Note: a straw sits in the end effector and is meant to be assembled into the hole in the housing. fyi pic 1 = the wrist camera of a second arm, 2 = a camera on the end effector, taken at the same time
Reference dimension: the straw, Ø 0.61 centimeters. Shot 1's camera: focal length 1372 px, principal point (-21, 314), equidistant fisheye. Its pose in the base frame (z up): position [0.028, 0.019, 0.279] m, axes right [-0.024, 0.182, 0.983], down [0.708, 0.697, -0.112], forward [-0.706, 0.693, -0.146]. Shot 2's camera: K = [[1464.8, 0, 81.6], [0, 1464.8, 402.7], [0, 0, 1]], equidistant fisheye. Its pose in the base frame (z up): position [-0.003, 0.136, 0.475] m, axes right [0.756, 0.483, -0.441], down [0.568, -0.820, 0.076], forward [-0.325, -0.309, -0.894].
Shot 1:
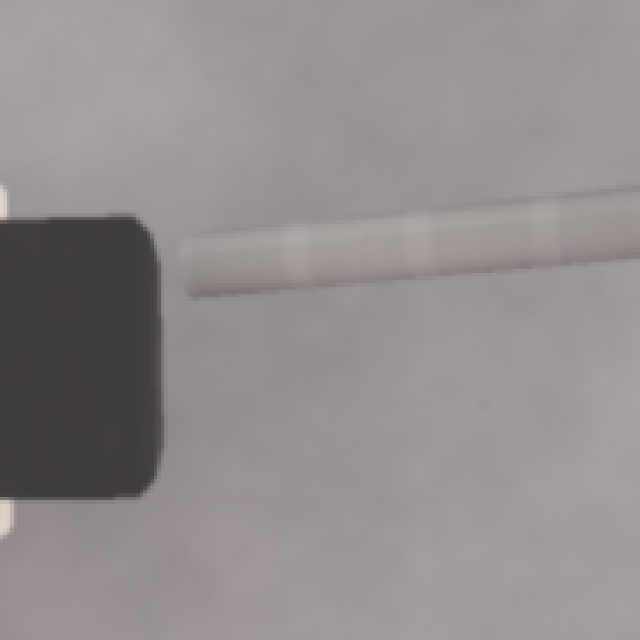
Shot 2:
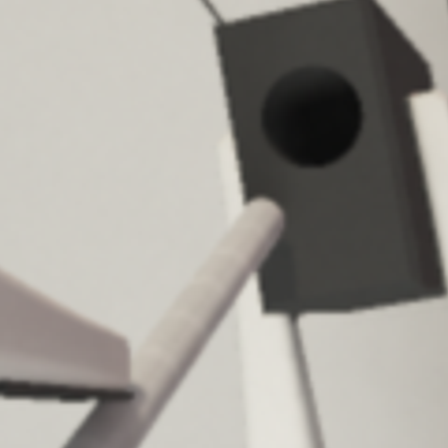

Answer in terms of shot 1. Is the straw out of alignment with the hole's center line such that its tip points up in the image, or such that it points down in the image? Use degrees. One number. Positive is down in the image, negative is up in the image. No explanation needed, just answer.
3.3

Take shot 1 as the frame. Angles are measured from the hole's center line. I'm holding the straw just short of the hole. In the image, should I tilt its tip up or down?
Up

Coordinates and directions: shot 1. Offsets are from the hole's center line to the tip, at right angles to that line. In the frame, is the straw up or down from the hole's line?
It's up from the line in the frame.

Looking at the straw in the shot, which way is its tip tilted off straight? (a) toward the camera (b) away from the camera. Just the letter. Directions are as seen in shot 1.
b

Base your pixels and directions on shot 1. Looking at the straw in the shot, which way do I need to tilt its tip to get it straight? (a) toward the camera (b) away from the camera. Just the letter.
a

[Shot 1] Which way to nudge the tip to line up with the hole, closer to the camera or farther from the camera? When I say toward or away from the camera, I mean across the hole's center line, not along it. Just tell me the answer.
farther

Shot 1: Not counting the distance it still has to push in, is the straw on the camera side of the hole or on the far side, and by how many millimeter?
On the camera side, 13.3 mm.

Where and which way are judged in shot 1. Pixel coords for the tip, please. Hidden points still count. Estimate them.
(190, 265)

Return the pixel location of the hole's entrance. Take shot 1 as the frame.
(160, 362)

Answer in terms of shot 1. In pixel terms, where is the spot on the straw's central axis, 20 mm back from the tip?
(401, 245)

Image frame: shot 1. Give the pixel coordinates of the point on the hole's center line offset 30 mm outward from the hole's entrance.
(448, 355)

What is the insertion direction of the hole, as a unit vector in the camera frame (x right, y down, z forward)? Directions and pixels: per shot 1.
[-0.99, 0.02, 0.15]

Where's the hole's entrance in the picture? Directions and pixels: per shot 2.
(311, 116)

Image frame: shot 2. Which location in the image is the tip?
(262, 220)

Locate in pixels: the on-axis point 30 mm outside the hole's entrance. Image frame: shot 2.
(260, 86)

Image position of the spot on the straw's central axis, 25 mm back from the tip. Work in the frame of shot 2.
(219, 280)

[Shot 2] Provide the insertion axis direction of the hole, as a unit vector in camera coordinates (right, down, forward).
[0.36, -0.06, 0.93]

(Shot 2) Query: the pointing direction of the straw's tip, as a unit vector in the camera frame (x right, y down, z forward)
[0.32, -0.41, 0.85]

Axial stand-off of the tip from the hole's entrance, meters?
0.0033 m

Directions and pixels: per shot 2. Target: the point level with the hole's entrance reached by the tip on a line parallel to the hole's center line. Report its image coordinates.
(268, 221)

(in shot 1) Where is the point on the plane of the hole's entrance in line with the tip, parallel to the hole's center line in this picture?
(155, 266)

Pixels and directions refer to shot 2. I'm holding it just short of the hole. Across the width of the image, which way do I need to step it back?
To the right.

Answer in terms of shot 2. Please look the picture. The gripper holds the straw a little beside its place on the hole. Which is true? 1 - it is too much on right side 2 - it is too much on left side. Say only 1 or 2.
2
